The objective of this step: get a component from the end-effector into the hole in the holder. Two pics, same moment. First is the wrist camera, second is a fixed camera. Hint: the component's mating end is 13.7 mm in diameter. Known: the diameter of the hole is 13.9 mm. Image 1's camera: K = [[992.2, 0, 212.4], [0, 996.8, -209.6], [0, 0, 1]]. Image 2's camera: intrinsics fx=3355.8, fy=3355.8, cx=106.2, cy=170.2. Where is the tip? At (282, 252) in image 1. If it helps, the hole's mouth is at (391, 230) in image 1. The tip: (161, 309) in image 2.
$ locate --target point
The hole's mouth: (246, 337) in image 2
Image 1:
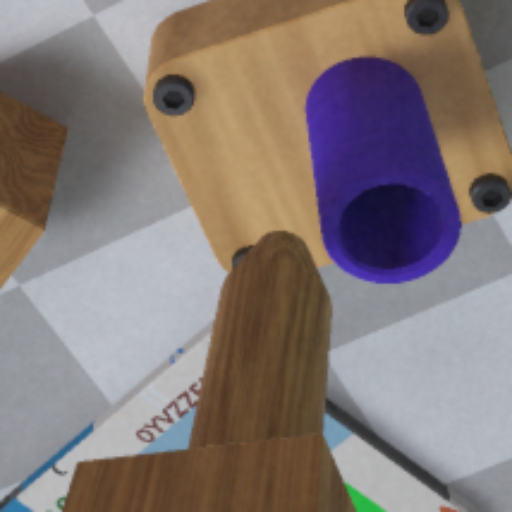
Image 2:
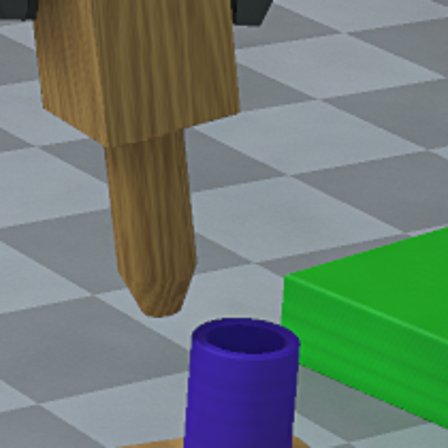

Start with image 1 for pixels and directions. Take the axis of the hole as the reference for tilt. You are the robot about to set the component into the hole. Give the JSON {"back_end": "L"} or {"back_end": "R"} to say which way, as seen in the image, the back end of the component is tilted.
{"back_end": "L"}
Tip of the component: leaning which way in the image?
Right
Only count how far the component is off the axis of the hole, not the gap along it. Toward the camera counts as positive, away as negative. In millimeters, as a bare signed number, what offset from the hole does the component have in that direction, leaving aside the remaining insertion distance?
2.9
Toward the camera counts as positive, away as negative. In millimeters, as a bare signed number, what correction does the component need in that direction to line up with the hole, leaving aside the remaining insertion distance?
-2.9
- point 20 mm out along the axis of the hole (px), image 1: (420, 359)
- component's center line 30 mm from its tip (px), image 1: (251, 478)
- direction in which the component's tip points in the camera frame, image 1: [0.17, -0.33, 0.93]
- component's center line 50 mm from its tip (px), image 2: (132, 32)
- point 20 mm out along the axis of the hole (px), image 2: (254, 227)
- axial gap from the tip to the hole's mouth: 0.0046 m
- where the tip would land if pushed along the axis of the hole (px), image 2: (160, 334)
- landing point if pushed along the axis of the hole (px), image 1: (280, 226)
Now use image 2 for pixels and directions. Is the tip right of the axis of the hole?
no
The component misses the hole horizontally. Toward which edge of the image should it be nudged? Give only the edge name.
right
